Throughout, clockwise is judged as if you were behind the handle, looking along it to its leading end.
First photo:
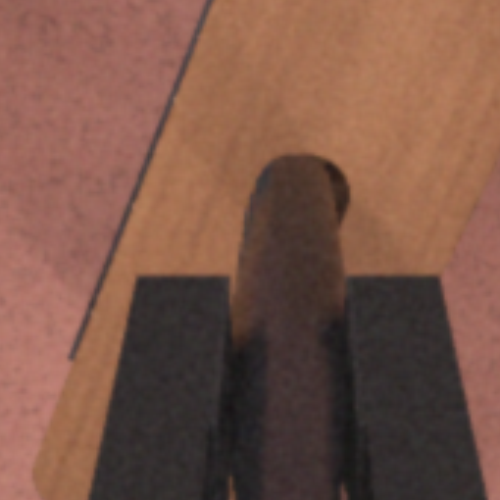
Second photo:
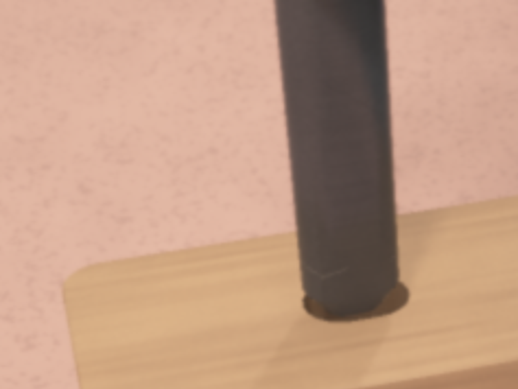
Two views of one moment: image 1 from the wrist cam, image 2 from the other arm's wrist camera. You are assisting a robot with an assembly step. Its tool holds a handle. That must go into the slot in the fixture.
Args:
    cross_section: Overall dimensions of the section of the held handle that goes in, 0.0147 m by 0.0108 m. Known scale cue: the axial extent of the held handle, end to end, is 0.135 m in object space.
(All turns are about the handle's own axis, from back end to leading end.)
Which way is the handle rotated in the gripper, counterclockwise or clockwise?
clockwise

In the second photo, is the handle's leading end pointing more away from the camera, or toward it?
away

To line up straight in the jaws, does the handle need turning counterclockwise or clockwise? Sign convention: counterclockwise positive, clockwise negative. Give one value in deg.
22.3
